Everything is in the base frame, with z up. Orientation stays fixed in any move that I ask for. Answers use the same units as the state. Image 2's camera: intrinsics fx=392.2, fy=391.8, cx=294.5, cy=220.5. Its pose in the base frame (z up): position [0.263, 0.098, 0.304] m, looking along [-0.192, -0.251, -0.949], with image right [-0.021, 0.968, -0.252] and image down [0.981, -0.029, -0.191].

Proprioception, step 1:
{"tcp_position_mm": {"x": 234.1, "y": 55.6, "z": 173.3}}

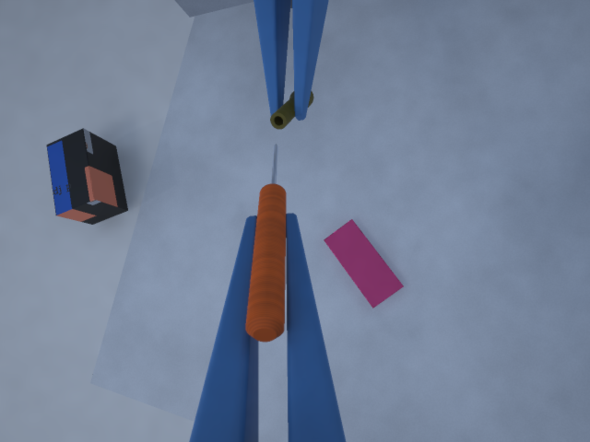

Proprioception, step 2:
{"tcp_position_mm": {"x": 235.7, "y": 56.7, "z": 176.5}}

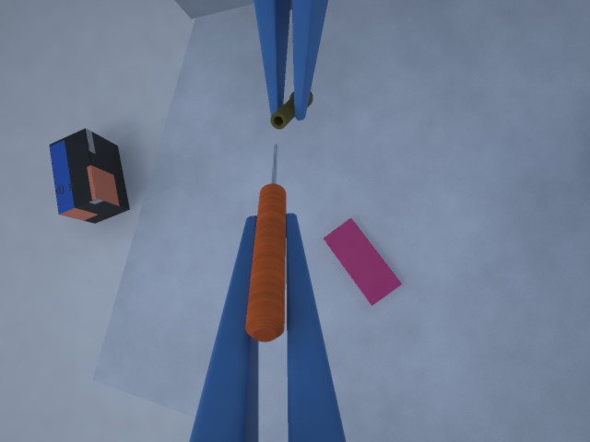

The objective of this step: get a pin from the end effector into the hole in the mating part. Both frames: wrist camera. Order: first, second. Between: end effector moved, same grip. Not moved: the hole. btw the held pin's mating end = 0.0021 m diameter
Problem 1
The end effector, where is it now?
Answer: {"x": 235.7, "y": 56.7, "z": 176.5}
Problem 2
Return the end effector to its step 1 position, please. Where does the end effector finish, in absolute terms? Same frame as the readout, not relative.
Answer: {"x": 234.1, "y": 55.6, "z": 173.3}
